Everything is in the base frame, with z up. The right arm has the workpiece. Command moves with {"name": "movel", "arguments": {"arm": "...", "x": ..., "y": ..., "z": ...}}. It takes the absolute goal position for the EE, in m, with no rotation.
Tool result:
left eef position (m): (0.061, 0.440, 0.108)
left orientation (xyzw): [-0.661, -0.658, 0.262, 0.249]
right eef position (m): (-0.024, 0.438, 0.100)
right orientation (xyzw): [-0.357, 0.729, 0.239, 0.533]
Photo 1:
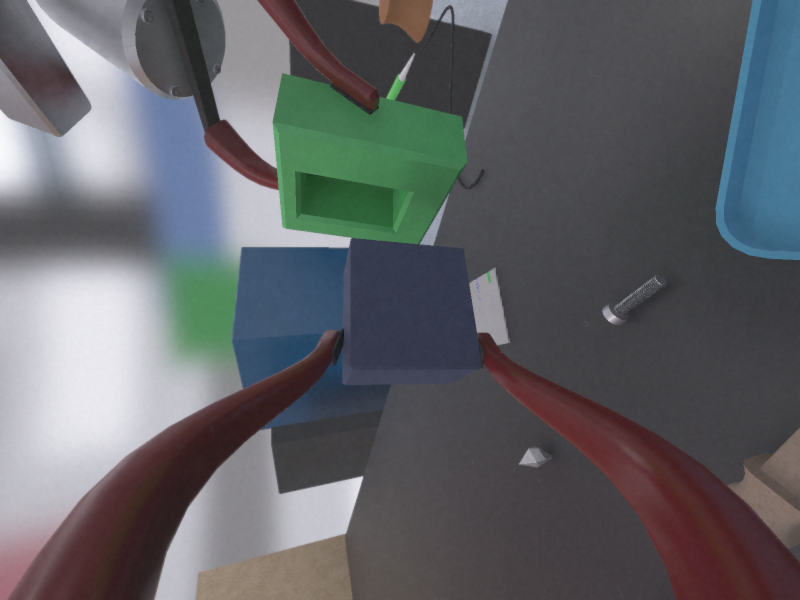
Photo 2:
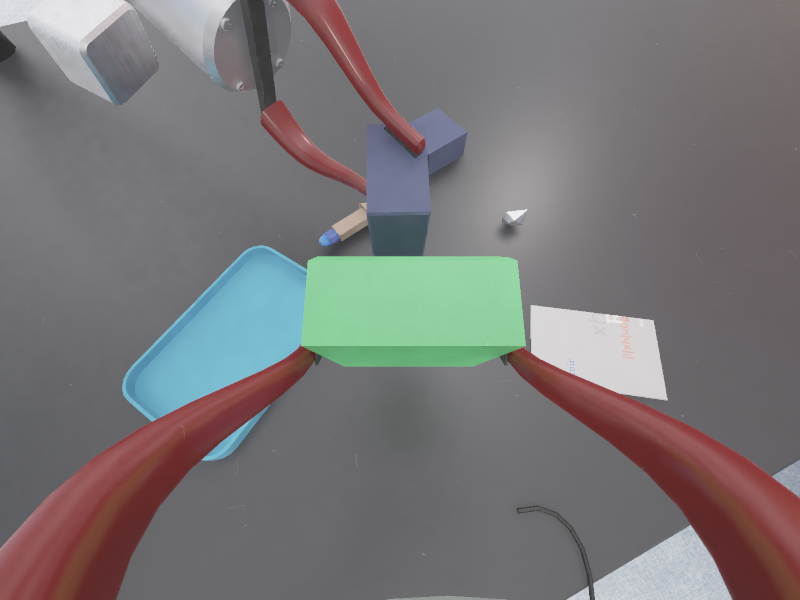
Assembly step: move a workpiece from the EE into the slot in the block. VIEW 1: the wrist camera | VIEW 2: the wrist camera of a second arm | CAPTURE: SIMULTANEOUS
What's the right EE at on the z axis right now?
0.100 m
